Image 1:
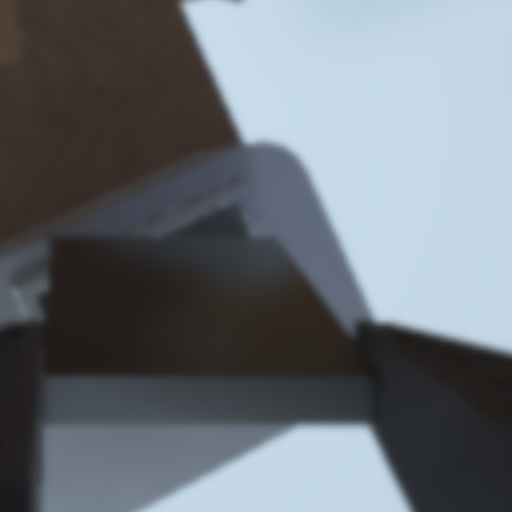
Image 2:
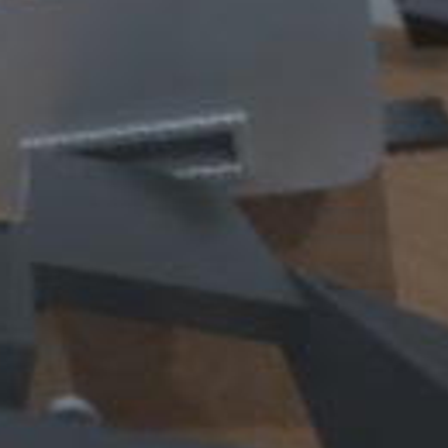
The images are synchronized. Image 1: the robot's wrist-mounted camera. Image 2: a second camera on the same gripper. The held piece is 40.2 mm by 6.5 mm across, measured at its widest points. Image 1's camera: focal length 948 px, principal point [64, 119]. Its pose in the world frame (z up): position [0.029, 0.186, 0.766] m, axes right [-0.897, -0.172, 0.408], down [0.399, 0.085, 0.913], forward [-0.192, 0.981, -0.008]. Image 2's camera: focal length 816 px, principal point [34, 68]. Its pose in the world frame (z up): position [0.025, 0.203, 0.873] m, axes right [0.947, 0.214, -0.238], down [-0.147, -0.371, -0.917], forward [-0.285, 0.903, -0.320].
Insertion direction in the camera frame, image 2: [0.21, -0.37, 0.90]
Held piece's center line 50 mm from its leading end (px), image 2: [155, 281]
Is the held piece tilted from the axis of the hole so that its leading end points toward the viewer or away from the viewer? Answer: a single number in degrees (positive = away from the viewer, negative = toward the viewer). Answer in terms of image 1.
6
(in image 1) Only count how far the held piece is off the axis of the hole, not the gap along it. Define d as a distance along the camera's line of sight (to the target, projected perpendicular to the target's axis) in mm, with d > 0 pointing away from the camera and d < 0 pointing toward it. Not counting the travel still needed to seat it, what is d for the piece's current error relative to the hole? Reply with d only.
1
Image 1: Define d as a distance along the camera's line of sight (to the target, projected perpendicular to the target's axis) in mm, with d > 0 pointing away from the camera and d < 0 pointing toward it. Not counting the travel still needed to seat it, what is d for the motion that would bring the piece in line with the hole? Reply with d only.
-1
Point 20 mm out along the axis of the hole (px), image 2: [123, 211]
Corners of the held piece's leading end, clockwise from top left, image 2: [27, 146], [218, 181], [211, 210], [22, 177]
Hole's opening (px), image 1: [146, 266]
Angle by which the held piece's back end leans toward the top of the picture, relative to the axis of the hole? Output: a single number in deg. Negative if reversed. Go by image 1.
-17
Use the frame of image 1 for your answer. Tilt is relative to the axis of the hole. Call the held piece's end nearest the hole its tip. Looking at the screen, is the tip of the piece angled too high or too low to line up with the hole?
Too high
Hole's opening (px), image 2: [134, 161]
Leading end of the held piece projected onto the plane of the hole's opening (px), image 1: [156, 252]
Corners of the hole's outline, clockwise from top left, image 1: [34, 295], [236, 199], [253, 238], [52, 337]
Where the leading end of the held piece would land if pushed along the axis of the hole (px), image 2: [122, 168]
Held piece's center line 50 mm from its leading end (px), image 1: [203, 374]
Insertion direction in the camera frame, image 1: [-0.17, 0.09, 0.98]
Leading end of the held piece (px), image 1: [163, 253]
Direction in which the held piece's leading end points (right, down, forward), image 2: [0.00, -0.17, 0.99]
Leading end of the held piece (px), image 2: [120, 179]
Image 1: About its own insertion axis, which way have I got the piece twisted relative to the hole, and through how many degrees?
Clockwise, through 23 degrees.
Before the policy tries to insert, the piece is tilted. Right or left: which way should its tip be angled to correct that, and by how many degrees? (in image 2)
Right, 10 degrees
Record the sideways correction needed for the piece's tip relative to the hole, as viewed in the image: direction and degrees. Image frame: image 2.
Right, 10°
